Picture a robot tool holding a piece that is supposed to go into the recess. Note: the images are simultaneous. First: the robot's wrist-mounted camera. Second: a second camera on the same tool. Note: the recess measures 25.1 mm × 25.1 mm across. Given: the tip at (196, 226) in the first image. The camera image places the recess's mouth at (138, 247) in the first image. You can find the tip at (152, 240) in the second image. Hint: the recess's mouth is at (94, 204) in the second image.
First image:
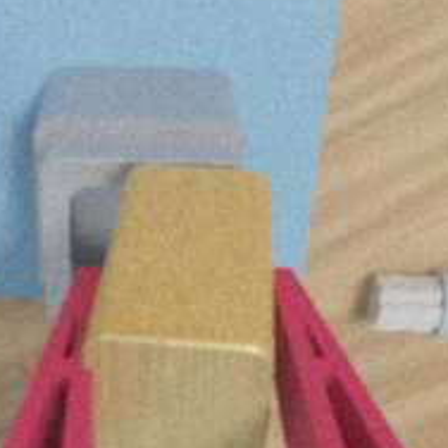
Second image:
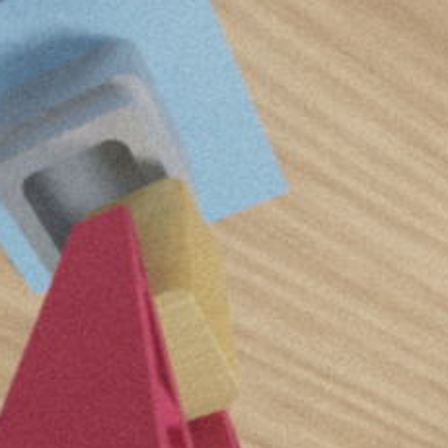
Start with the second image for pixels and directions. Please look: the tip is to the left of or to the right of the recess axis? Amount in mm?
12.0 mm right

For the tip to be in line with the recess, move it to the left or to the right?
Left

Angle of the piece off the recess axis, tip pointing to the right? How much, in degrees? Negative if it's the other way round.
4.6

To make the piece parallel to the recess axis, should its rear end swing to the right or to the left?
Right

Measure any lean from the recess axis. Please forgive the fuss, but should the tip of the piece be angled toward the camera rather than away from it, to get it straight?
Yes

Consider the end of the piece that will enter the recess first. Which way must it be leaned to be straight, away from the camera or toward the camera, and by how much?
Toward the camera, 5.5°

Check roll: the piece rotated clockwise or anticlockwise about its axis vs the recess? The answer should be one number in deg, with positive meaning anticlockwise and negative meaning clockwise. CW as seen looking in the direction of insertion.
1.2

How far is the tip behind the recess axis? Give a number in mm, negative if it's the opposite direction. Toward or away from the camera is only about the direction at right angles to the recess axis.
5.4
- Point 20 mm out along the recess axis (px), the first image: (138, 313)
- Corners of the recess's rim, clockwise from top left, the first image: (68, 185), (211, 187), (203, 304), (70, 302)
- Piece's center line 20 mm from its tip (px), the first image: (188, 298)
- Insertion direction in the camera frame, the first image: [0.00, -0.50, 0.87]
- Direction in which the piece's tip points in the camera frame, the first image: [0.12, -0.53, 0.84]
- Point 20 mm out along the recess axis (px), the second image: (93, 255)
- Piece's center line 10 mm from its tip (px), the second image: (151, 263)
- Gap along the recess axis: 7.4 mm
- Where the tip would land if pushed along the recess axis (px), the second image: (150, 222)
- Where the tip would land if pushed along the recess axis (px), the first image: (194, 205)
